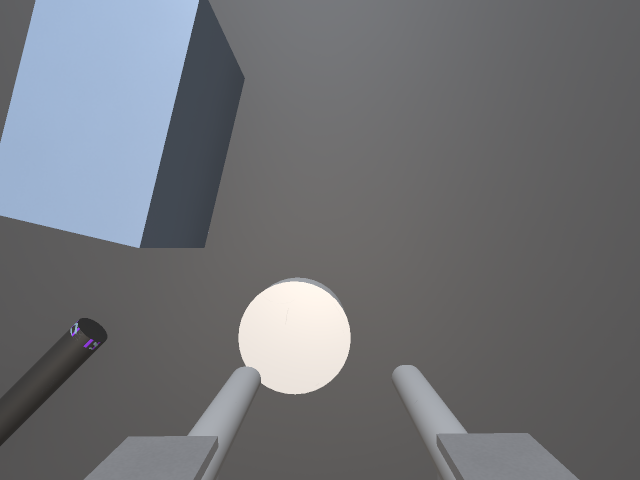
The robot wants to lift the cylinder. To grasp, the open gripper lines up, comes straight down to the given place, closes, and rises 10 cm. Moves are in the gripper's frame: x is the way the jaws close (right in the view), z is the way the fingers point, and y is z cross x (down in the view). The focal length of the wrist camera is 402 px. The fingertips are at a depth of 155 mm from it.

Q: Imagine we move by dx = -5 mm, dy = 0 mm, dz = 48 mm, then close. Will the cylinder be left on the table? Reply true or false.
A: true

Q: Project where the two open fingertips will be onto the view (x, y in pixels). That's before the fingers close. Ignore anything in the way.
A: [267, 349] and [366, 348]

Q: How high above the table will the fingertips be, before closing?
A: -1 mm

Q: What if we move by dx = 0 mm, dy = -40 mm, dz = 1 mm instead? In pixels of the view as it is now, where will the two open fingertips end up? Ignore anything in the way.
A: [260, 274] and [389, 273]

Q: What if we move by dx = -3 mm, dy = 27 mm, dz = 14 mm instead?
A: [259, 432] and [379, 431]
